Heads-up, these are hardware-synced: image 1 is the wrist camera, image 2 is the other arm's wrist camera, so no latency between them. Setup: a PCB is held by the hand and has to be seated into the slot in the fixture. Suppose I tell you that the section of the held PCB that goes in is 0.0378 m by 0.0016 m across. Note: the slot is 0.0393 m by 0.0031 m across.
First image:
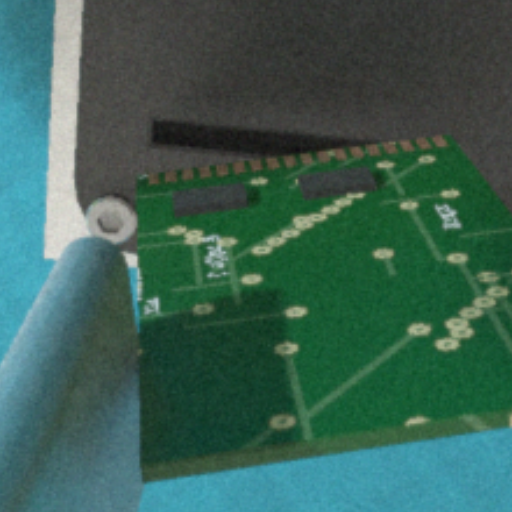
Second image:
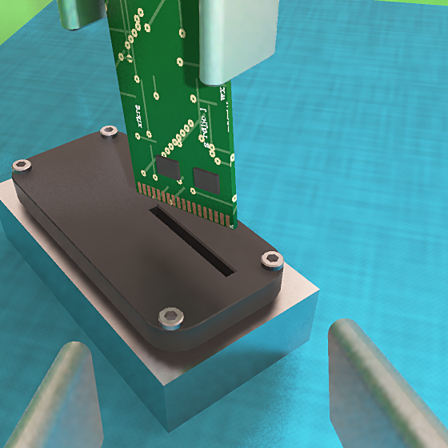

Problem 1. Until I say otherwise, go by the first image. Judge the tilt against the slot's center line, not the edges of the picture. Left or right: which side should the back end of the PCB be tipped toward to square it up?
Left
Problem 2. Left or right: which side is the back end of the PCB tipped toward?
Right
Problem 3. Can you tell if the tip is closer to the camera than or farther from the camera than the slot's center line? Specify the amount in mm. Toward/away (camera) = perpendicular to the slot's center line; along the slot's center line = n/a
Closer, 2.1 mm
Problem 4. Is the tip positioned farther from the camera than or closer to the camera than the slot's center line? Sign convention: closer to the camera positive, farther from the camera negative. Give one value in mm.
2.1
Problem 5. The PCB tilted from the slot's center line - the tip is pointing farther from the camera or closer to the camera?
Closer
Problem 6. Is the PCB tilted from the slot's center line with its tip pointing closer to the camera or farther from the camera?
Closer
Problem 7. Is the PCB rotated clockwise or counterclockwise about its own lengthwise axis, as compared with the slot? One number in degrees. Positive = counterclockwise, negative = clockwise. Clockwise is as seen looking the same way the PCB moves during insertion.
11
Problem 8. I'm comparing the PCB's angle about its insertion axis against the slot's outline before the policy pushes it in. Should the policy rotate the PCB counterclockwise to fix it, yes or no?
No.
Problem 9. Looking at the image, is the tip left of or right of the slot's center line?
Left
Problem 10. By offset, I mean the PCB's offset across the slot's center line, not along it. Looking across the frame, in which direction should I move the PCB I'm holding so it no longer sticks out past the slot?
To the right.
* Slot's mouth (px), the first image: [302, 148]
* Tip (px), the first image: [295, 160]
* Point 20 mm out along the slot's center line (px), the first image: [300, 197]
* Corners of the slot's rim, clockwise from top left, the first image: [151, 121], [455, 152], [452, 174], [150, 144]
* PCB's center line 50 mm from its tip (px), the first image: [369, 356]
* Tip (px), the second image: [184, 209]
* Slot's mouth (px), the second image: [189, 237]
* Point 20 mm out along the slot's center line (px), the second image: [187, 182]
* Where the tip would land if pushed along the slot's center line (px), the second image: [185, 242]
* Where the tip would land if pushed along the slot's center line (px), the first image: [297, 132]
